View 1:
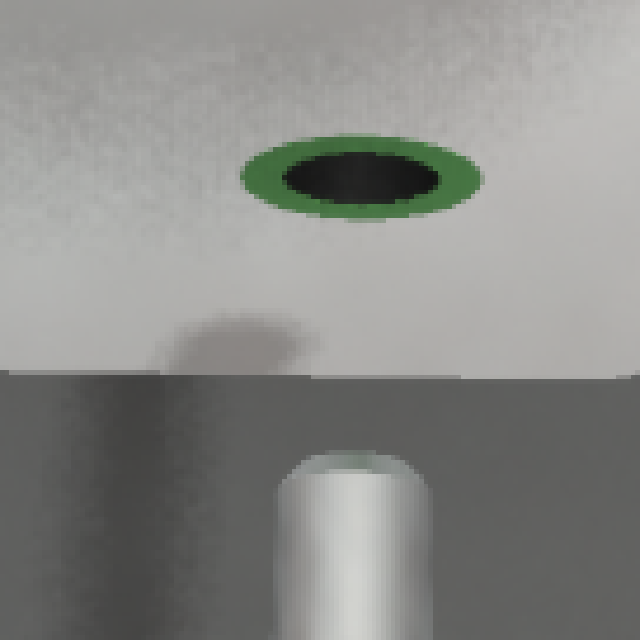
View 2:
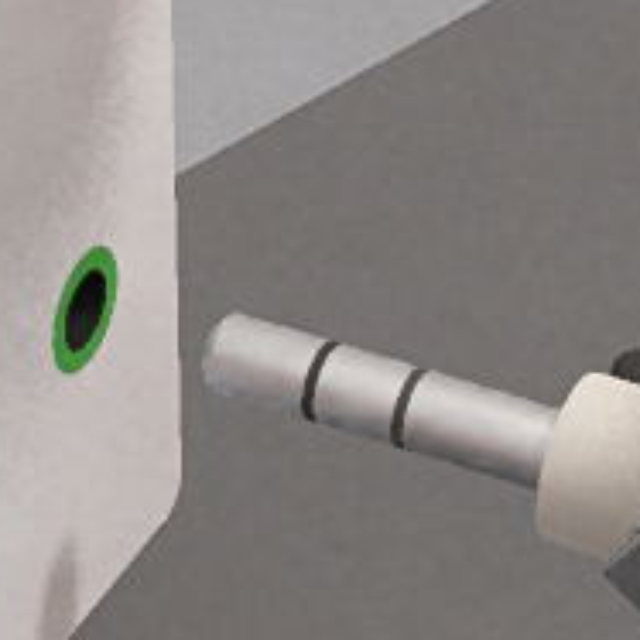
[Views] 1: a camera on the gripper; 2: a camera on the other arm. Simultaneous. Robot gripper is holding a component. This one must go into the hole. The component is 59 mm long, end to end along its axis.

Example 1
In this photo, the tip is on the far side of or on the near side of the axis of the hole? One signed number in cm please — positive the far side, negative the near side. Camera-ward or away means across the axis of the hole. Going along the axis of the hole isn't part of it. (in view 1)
0.0

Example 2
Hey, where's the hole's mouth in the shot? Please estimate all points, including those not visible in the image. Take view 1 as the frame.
(361, 178)

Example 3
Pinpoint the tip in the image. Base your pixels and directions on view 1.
(355, 466)

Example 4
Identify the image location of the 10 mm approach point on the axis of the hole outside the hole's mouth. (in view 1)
(359, 425)

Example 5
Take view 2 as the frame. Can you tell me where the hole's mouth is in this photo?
(85, 310)

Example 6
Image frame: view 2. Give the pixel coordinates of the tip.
(215, 349)

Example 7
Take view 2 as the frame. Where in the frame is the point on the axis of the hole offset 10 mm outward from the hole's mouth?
(198, 343)

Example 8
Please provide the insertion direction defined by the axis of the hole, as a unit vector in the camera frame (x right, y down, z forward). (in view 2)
[-0.92, -0.26, 0.29]

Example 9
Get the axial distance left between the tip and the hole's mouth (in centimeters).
1.2 cm

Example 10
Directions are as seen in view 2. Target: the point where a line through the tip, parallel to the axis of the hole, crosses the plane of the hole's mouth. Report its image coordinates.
(84, 309)

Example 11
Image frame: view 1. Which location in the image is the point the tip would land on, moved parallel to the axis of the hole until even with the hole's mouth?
(357, 177)
